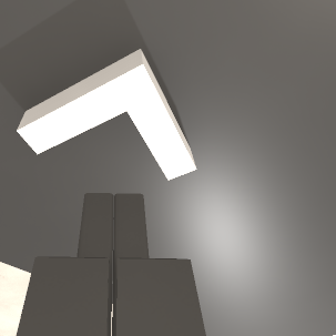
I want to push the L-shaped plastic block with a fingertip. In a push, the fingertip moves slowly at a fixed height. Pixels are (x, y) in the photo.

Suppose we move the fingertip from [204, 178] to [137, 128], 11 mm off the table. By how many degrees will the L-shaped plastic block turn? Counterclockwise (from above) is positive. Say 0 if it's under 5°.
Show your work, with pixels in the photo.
In the photo, it goes mostly left.
The center of mass is at [119, 115].
The push's line passes through the center of mass.
Pushing left, through the center of mass, slides it with almost no turn.
Answer: 0
